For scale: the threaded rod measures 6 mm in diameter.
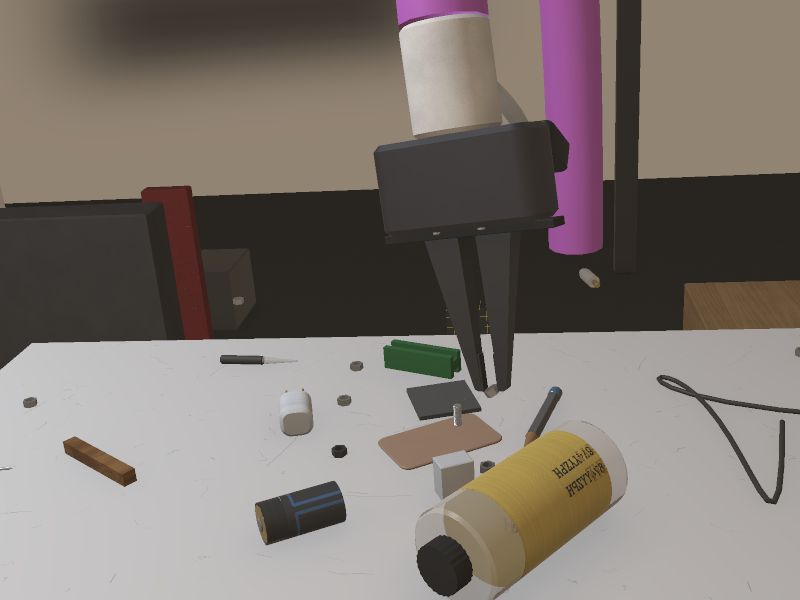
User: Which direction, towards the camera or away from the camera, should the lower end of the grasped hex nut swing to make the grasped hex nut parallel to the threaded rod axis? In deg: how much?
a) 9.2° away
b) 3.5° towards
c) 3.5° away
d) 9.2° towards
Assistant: a
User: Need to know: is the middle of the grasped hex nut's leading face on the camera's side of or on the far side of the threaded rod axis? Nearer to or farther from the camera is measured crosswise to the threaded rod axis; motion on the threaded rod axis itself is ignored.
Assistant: camera's side
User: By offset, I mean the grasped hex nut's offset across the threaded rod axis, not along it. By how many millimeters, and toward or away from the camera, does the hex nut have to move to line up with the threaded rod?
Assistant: 12 mm away from the camera.
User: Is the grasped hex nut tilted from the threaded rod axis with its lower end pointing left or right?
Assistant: right
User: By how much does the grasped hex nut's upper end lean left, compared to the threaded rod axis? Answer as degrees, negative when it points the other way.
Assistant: 31.3
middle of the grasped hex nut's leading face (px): (494, 394)
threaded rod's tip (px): (457, 405)
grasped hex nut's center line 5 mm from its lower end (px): (490, 388)
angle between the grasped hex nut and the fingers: 26.4°
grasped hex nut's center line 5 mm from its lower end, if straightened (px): (493, 387)
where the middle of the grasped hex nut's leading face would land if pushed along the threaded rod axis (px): (494, 411)
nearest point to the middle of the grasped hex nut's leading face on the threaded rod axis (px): (456, 387)
